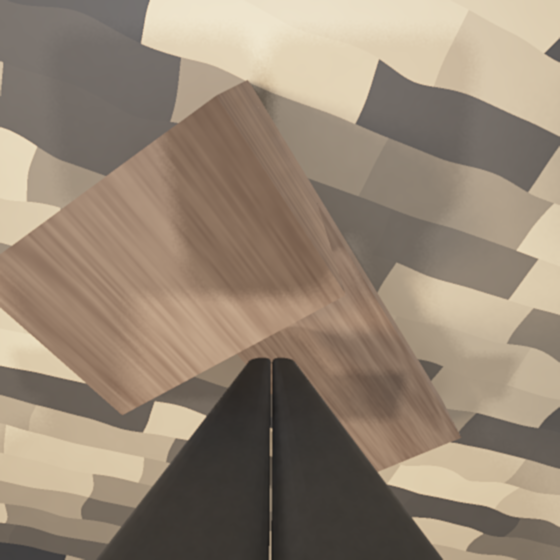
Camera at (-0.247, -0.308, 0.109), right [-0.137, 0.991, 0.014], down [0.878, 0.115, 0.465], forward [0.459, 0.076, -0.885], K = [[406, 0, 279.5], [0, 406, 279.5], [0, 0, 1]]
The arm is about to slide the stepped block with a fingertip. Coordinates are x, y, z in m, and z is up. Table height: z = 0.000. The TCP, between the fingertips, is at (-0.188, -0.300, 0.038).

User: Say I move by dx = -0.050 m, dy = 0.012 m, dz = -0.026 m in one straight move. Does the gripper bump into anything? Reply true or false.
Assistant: true
